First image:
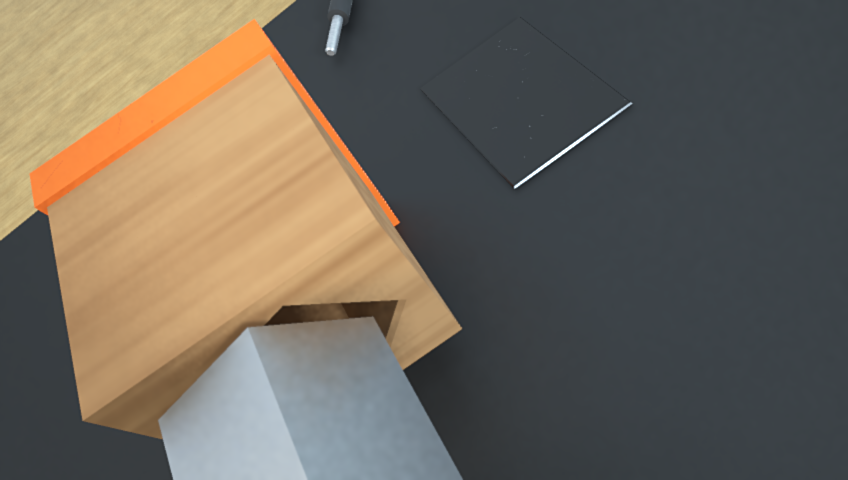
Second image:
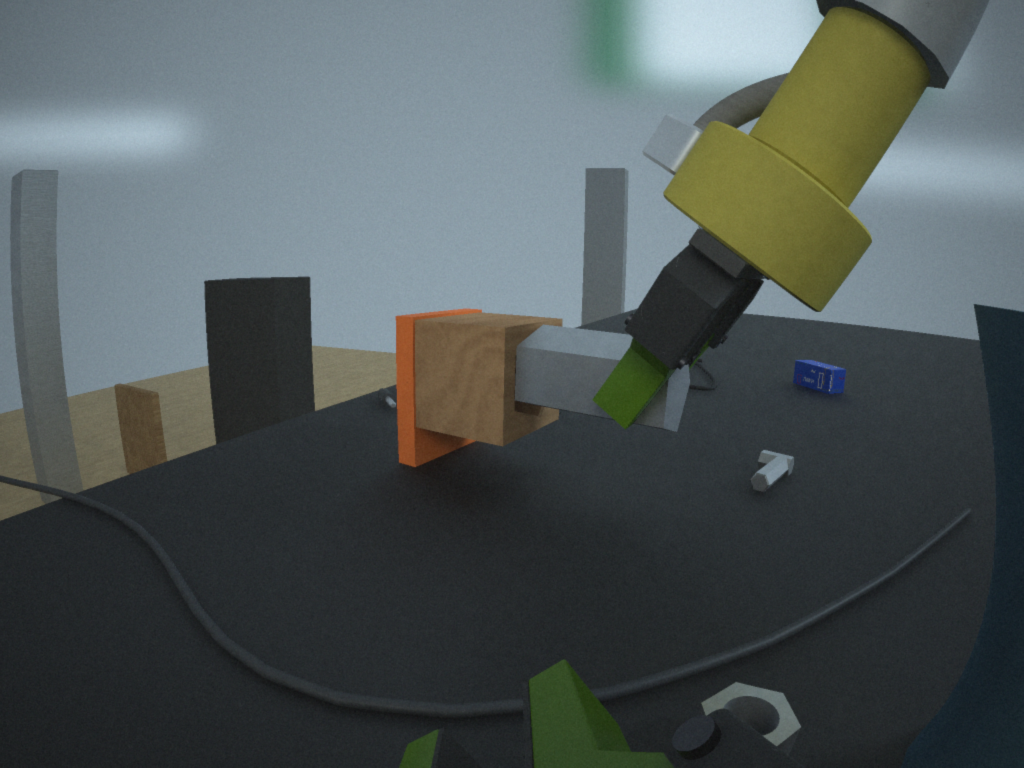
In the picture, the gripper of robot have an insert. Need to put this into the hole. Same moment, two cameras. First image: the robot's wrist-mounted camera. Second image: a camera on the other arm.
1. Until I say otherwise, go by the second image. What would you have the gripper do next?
Shift the insert 5 mm down in the image and 5 mm away from the camera. Then push it straight in.
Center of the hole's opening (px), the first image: (310, 365)
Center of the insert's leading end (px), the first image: (279, 380)
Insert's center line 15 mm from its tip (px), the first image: (311, 458)
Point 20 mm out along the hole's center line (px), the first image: (355, 463)
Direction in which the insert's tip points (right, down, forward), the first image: [-0.47, -0.70, 0.53]
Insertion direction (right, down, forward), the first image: [-0.48, -0.69, 0.55]
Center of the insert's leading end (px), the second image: (534, 367)
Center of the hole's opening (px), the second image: (534, 378)
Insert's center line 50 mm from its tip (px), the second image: (642, 384)
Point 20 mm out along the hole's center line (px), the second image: (574, 383)
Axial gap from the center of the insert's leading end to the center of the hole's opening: 2 mm
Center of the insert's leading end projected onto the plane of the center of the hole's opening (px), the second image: (530, 367)
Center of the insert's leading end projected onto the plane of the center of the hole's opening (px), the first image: (276, 370)
